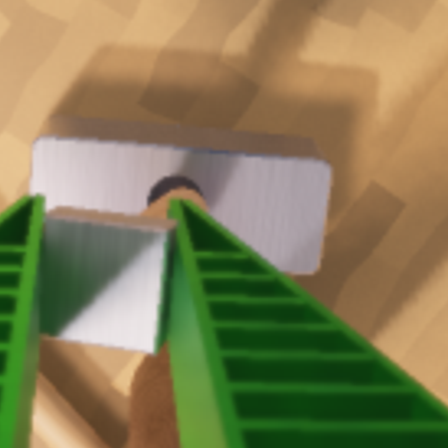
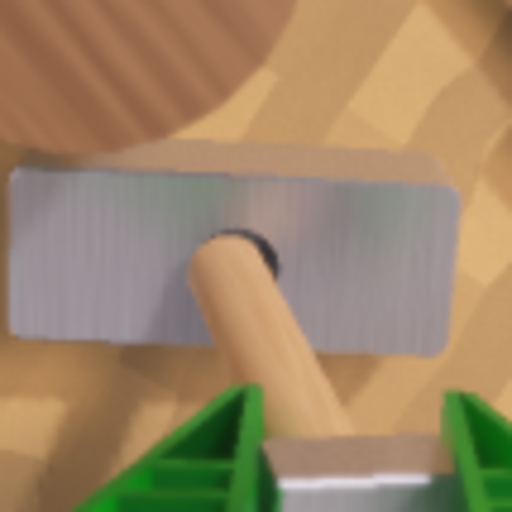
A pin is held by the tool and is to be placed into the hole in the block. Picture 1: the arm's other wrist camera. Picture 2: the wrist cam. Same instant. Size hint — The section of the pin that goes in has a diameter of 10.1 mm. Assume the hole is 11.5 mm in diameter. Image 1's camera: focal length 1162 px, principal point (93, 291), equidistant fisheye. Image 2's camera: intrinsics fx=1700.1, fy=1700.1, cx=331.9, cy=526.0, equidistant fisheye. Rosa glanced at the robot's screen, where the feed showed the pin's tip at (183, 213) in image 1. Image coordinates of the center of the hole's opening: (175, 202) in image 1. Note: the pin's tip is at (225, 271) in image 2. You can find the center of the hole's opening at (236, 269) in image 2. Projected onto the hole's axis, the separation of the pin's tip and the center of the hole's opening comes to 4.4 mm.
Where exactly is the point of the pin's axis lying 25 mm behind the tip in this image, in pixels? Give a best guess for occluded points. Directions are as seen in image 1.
(160, 232)
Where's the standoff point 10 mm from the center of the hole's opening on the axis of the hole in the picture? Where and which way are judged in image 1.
(176, 216)
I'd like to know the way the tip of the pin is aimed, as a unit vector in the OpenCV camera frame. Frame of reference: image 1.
[0.24, -0.20, 0.95]
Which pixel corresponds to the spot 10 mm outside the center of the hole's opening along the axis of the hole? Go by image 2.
(237, 290)
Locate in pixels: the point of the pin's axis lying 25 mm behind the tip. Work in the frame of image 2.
(264, 352)
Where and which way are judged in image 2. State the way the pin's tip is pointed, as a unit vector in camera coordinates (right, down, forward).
[-0.24, -0.52, 0.82]
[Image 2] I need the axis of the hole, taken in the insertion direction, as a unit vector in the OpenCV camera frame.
[-0.06, -0.41, 0.91]
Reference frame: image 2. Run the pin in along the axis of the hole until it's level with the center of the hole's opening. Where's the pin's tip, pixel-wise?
(225, 262)
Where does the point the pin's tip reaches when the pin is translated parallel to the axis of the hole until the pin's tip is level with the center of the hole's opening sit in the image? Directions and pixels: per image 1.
(182, 207)
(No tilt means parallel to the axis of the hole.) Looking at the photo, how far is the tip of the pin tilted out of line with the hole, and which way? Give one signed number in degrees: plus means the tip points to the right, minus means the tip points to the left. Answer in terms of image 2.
-10°
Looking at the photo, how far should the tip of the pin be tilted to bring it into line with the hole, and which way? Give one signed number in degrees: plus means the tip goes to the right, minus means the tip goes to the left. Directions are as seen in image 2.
10°
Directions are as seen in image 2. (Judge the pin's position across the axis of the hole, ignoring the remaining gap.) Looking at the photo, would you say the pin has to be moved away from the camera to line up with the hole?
Yes
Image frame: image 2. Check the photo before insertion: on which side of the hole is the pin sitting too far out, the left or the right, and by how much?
The left, 1 mm
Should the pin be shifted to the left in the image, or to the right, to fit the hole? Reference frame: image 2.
It should be shifted to the right.
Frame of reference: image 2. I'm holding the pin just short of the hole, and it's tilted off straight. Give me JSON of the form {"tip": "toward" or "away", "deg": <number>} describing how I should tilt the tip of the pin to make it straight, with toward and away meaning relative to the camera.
{"tip": "away", "deg": 7}
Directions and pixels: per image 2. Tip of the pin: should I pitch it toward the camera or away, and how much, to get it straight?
Away, 7°
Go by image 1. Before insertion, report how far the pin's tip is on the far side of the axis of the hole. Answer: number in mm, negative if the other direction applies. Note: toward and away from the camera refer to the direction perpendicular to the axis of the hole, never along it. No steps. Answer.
1
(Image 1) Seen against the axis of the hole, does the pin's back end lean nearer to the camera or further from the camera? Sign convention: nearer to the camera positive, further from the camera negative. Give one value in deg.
8
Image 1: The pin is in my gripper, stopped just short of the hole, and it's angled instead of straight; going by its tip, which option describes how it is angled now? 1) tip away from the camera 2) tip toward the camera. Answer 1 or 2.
1
